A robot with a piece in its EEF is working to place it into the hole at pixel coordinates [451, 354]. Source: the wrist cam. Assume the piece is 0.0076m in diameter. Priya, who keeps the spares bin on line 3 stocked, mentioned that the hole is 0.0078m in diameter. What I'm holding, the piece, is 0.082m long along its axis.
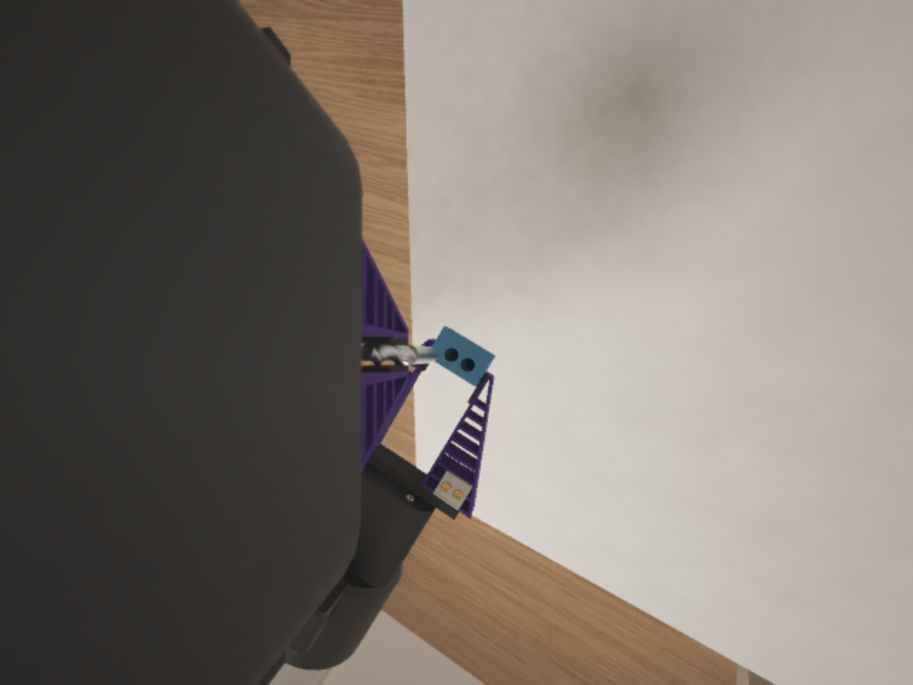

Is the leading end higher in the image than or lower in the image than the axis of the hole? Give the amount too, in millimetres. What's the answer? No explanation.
0 mm
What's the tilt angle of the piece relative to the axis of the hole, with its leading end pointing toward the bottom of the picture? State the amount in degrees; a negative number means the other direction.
0
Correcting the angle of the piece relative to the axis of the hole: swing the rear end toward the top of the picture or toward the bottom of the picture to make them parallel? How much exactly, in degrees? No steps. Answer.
0 deg
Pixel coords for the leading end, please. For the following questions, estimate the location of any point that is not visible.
(429, 354)
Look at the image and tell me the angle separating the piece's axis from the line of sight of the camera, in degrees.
13
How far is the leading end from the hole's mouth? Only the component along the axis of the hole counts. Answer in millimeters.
Unclear when looking along the axis: probably 26 to 48 mm. A look from the side would settle it.
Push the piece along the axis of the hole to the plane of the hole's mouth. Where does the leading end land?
(441, 354)
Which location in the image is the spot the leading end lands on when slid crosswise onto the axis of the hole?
(441, 354)
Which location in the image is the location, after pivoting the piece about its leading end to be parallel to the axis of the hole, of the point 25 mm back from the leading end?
(416, 354)
